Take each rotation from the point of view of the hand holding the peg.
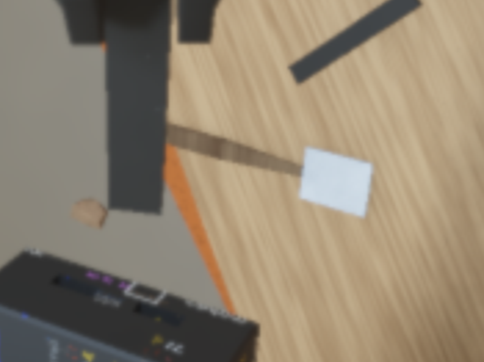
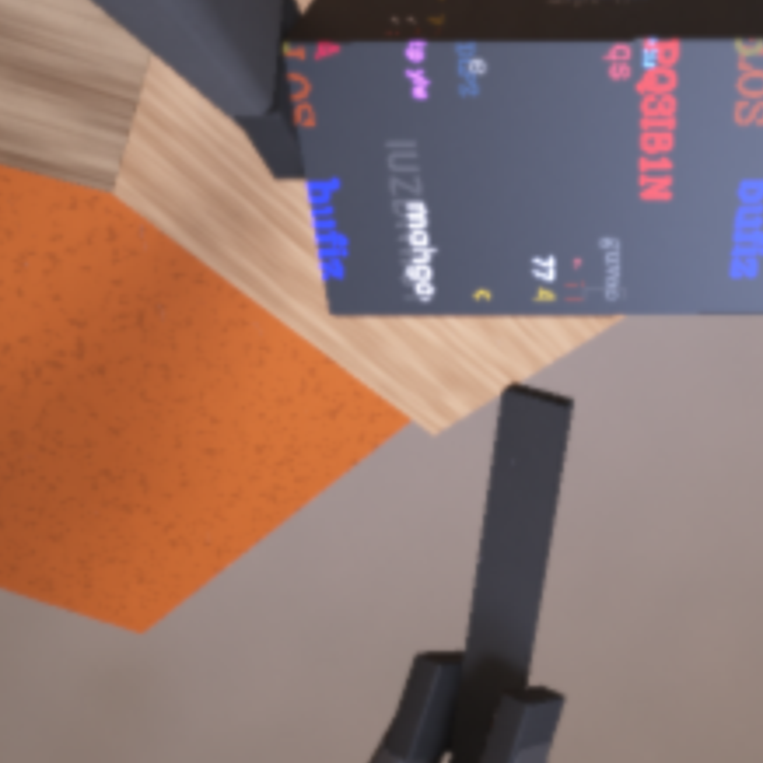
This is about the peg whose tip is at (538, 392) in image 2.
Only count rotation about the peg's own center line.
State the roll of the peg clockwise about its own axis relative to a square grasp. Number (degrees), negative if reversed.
+8
